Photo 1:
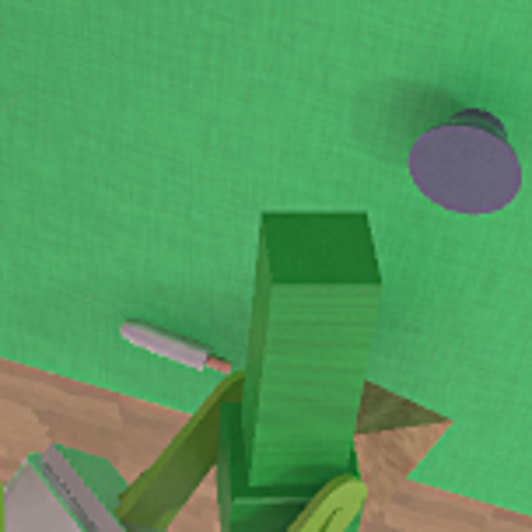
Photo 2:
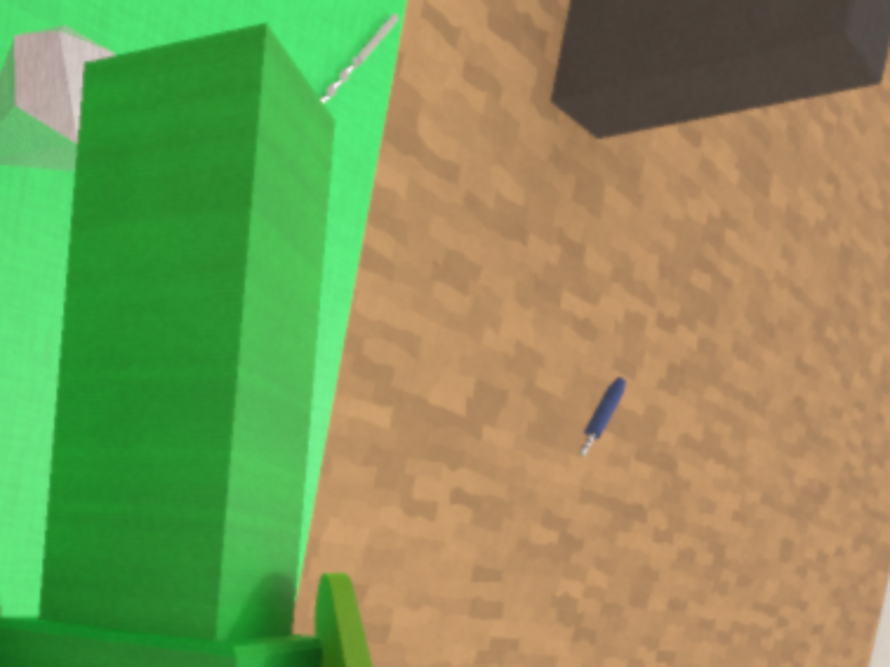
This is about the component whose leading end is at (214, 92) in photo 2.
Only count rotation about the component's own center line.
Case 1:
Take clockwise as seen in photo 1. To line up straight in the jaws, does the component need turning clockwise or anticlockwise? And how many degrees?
29° anticlockwise
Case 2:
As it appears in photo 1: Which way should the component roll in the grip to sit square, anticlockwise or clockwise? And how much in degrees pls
29° anticlockwise
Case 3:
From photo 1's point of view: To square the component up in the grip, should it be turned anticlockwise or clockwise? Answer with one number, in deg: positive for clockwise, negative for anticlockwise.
-29
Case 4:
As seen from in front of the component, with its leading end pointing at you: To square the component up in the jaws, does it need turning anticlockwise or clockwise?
anticlockwise
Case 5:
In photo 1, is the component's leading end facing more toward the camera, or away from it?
toward
